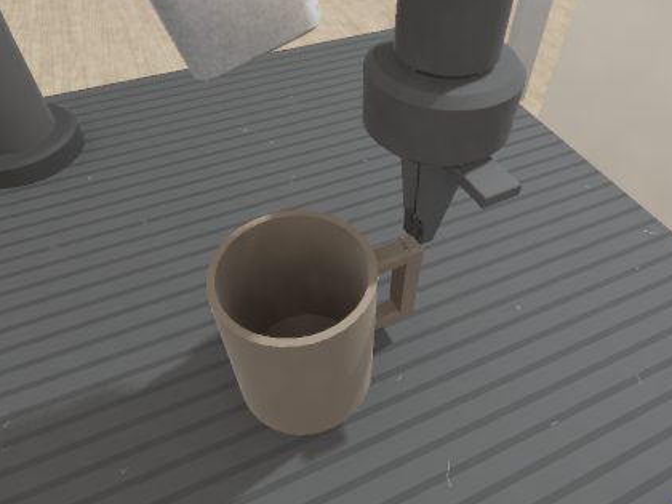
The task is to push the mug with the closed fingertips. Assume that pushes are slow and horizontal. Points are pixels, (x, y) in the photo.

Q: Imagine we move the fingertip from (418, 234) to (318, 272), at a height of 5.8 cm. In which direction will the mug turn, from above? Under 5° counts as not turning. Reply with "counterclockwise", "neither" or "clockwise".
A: counterclockwise
